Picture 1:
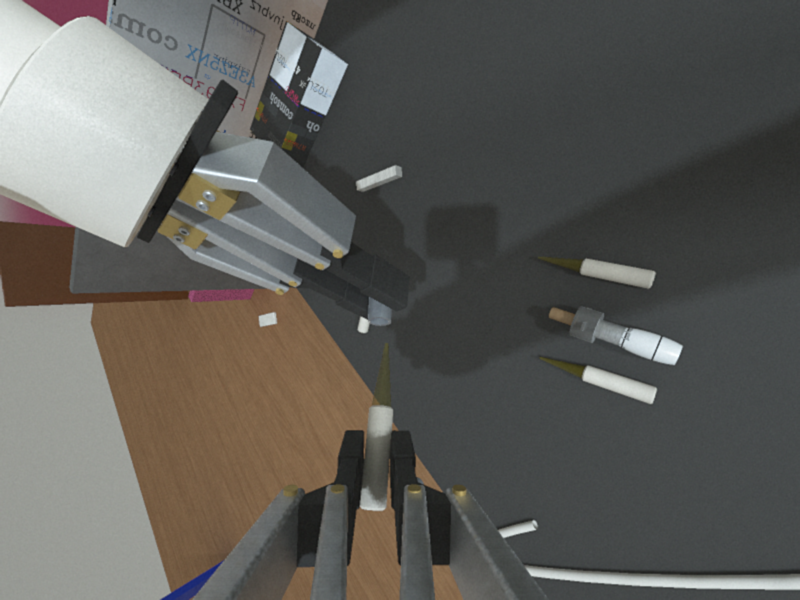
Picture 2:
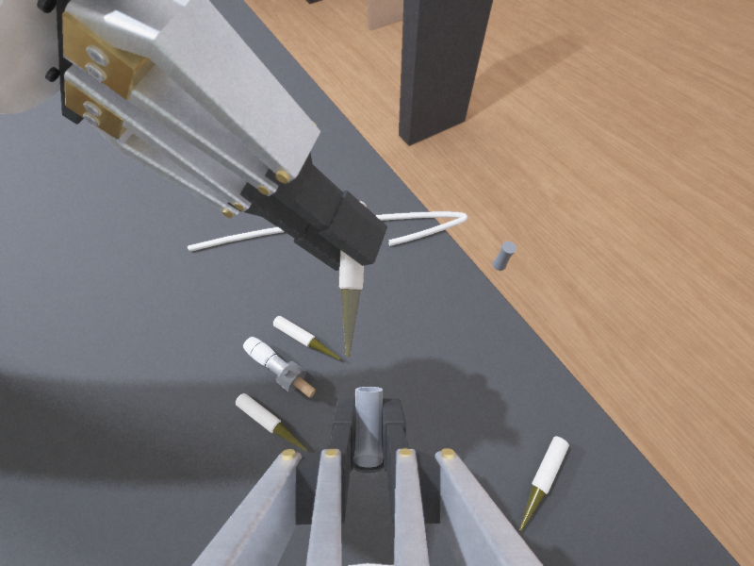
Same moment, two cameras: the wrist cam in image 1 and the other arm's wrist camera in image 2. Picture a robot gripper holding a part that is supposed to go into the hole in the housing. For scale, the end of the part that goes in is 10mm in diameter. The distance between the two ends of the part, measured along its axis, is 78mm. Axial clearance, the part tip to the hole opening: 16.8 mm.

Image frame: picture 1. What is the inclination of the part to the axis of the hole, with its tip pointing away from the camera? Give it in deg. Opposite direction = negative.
0
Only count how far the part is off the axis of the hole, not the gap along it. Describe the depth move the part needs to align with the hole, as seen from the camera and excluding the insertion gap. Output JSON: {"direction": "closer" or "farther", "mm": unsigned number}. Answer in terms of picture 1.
{"direction": "farther", "mm": 10.4}
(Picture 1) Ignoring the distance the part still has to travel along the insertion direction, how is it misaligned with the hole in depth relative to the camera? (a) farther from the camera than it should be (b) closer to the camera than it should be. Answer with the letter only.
b
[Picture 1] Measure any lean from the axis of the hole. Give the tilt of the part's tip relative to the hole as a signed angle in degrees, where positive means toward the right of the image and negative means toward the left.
+3°
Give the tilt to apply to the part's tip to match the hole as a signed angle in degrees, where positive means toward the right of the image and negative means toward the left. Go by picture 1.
-3°
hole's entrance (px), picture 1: [379, 321]
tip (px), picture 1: [386, 343]
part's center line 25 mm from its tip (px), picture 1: [382, 389]
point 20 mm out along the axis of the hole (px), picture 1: [378, 354]
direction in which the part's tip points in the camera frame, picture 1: [0.06, -0.90, 0.43]
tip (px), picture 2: [347, 356]
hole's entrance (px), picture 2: [369, 389]
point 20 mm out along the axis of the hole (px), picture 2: [369, 349]
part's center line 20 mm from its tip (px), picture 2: [349, 316]
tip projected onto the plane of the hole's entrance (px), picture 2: [347, 390]
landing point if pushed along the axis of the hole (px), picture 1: [387, 314]
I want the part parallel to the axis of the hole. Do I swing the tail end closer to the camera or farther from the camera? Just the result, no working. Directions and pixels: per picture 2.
farther
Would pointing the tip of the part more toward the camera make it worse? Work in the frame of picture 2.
No
